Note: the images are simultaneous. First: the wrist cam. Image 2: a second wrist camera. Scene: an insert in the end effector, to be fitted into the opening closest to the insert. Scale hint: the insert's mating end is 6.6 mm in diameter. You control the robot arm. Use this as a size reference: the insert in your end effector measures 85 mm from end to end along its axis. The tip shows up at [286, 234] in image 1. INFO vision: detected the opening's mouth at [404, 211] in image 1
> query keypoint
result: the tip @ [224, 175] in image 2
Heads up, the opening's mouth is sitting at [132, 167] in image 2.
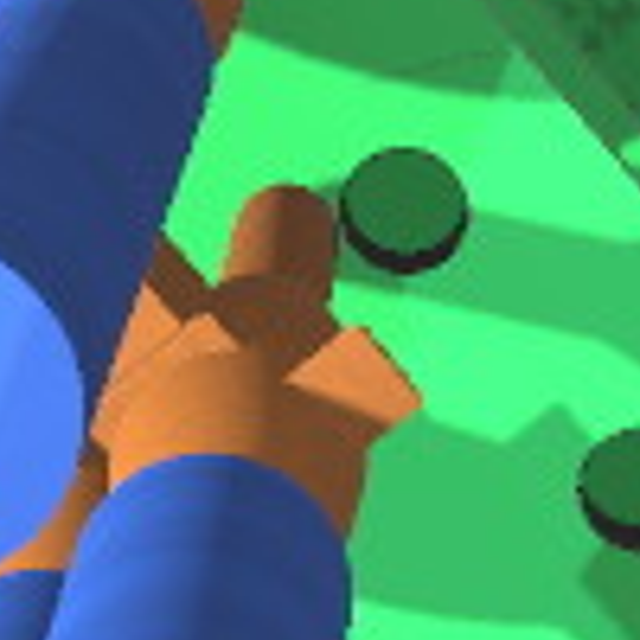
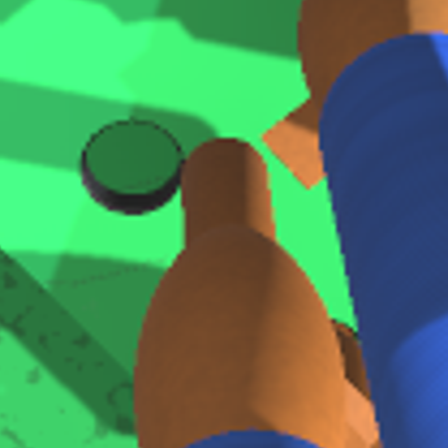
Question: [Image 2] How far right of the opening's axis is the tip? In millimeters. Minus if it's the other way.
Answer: 7

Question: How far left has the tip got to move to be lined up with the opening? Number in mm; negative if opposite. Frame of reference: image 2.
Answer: 7
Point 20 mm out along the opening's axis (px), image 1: [393, 337]
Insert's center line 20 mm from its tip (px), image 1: [258, 366]
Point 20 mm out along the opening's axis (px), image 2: [125, 293]
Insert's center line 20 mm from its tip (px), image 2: [233, 304]
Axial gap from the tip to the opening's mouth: 3 mm
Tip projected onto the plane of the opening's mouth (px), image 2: [223, 160]
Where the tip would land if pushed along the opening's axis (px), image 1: [290, 218]
